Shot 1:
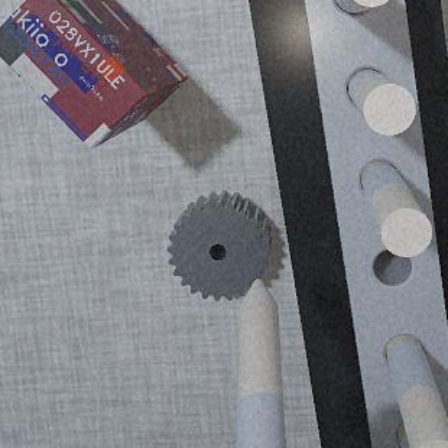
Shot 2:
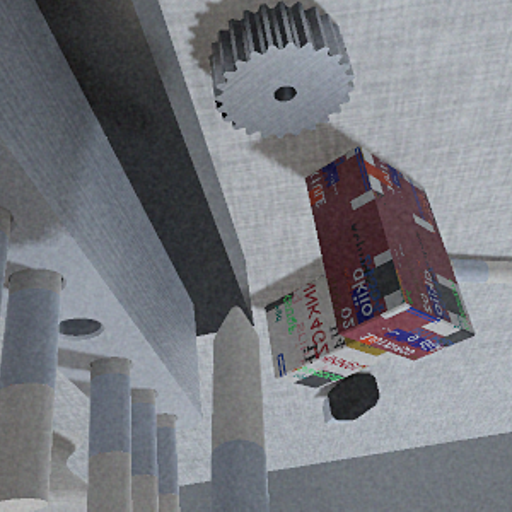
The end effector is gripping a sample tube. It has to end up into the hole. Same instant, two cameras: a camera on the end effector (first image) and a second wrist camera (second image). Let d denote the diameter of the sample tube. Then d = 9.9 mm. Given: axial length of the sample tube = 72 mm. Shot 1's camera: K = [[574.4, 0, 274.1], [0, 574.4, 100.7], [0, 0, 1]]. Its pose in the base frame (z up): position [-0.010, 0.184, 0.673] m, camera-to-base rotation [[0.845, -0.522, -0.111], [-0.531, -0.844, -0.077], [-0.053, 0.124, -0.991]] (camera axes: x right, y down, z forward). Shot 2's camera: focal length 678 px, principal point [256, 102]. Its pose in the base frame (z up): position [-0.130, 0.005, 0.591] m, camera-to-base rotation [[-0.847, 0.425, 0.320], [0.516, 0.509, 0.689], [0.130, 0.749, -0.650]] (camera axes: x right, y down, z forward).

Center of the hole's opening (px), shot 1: [393, 268]
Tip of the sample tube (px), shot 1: [258, 282]
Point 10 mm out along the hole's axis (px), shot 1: [399, 285]
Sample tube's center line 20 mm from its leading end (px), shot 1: [259, 345]
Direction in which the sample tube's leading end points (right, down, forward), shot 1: [-0.04, -0.47, 0.88]
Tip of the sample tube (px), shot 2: [236, 310]
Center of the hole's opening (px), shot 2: [77, 329]
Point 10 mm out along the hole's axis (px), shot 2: [76, 373]
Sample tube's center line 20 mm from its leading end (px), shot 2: [237, 384]
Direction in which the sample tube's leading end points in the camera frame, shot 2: [-0.04, -0.47, 0.88]
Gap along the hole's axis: 1.7 mm
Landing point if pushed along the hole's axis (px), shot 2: [235, 303]
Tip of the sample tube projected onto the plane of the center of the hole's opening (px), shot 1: [258, 279]
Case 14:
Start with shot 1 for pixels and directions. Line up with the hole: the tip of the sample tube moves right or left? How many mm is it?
36.3 mm right
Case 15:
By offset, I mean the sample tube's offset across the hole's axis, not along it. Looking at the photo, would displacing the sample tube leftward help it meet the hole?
No
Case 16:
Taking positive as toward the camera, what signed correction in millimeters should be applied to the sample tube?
+0.8 mm
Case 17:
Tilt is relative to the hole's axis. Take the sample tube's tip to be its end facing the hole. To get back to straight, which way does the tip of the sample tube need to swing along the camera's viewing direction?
Away from the camera
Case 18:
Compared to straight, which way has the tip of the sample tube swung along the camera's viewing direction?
Toward the camera
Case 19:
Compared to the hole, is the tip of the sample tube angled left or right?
Left.
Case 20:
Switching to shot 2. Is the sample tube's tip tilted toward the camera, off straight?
No.
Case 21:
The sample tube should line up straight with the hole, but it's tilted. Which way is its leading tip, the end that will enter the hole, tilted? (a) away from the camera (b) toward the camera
a
